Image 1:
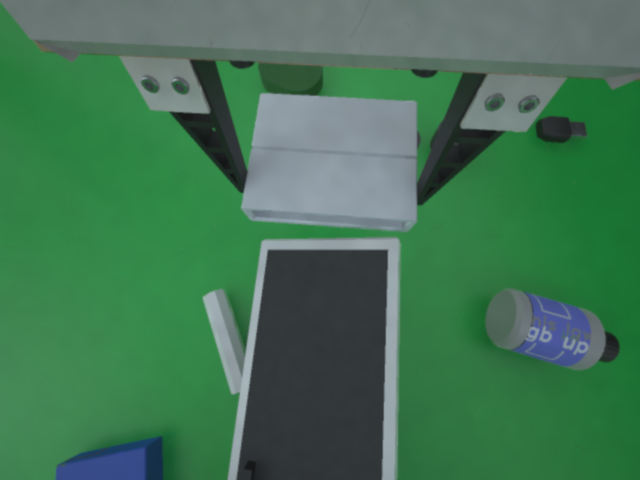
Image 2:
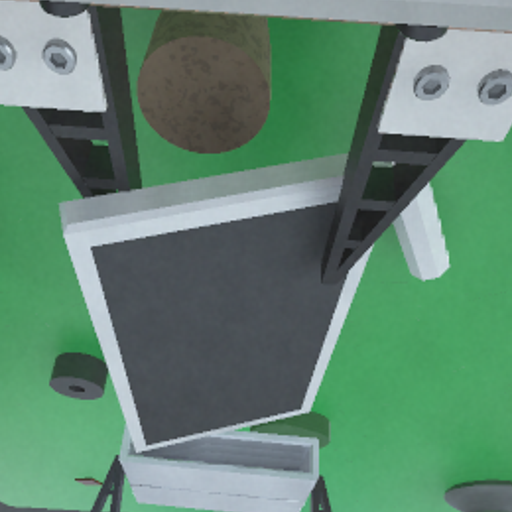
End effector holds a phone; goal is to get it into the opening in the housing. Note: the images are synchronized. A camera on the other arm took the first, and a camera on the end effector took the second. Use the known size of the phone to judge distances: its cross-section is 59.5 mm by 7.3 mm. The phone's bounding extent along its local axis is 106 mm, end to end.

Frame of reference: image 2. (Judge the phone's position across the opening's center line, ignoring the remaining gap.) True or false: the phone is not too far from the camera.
False
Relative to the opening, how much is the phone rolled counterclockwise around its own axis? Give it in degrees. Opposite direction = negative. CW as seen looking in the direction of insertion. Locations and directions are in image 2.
20
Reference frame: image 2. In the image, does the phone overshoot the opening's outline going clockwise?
No.
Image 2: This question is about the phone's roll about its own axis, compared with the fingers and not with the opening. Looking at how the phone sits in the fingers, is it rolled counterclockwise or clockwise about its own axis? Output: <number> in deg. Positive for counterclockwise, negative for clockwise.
20
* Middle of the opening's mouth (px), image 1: (327, 220)
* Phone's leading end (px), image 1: (326, 240)
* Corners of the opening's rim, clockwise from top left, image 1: (249, 210), (408, 222), (402, 229), (255, 218)
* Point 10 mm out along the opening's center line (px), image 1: (325, 244)
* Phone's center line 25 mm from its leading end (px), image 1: (321, 300)
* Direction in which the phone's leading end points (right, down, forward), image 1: [0.09, -0.96, 0.25]
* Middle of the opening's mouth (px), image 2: (219, 449)
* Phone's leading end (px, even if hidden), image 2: (221, 423)
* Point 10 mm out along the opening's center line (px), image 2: (220, 438)
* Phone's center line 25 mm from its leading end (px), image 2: (223, 390)
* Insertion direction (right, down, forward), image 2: [-0.01, 0.50, 0.87]
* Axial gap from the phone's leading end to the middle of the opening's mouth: 6.3 mm
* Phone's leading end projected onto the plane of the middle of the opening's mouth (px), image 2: (221, 430)
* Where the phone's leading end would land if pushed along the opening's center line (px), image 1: (328, 225)
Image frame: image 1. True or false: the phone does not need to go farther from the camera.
True
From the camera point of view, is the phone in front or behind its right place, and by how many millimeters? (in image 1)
Behind, 7.1 mm
